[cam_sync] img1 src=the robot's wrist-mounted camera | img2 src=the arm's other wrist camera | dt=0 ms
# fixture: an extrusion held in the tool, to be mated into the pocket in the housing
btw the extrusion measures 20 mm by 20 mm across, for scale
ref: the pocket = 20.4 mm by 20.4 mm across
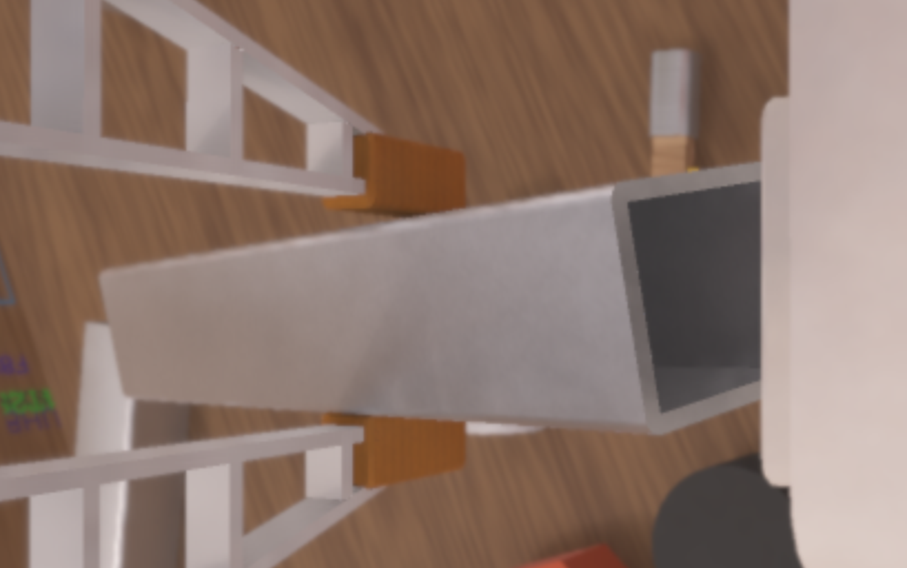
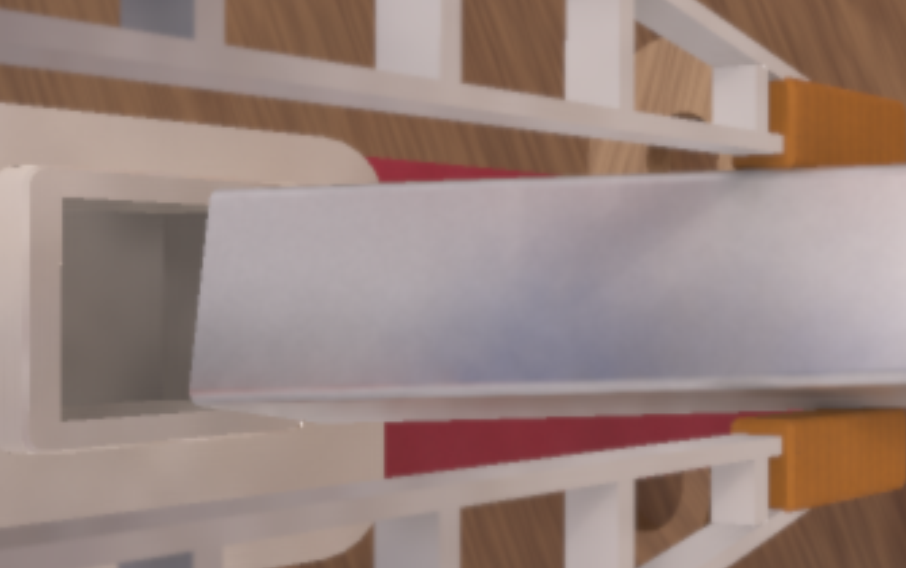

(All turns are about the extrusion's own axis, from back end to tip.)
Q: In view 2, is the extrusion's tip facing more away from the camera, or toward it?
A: away
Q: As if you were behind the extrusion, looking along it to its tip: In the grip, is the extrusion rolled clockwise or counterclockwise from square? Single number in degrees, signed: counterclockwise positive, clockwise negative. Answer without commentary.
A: -10.4
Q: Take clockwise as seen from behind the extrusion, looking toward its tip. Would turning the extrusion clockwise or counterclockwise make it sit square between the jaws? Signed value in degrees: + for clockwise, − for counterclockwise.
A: -10.4
